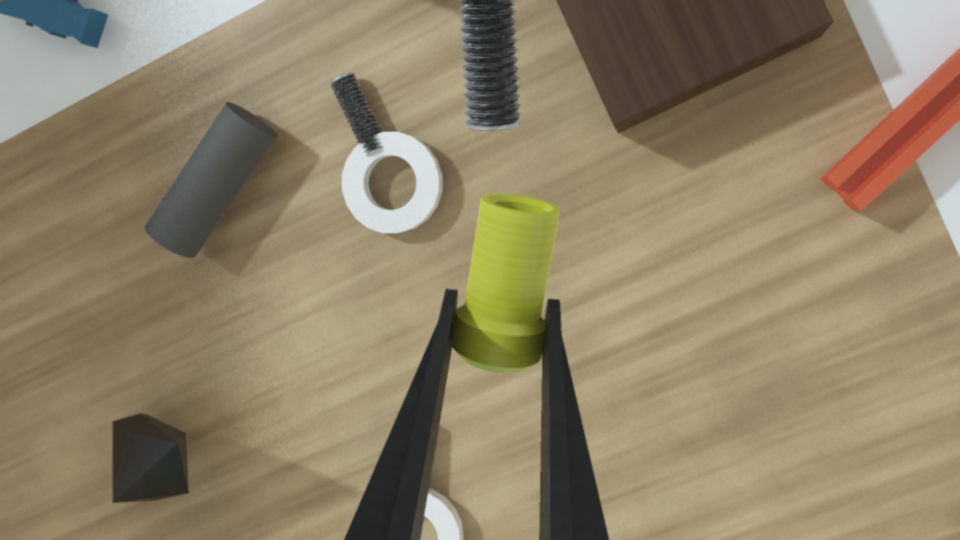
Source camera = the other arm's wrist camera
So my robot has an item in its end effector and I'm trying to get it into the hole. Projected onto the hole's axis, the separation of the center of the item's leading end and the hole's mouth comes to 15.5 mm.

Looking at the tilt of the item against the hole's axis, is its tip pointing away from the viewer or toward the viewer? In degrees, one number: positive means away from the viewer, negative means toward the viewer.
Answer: +5
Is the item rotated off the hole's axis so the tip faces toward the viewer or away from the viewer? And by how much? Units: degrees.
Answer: Away, 5°
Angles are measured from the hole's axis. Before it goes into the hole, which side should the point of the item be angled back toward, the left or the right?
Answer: It should be angled back toward the left.
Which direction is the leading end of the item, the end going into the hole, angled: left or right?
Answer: right
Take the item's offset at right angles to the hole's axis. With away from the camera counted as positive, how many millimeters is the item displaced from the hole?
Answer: -11.2 mm
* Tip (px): (493, 125)
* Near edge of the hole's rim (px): (520, 209)
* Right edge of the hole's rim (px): (547, 207)
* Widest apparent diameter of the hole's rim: 55 px
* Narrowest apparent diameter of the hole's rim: 12 px
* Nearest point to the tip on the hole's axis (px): (534, 123)
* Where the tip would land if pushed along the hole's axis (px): (480, 210)
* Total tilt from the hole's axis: 12°
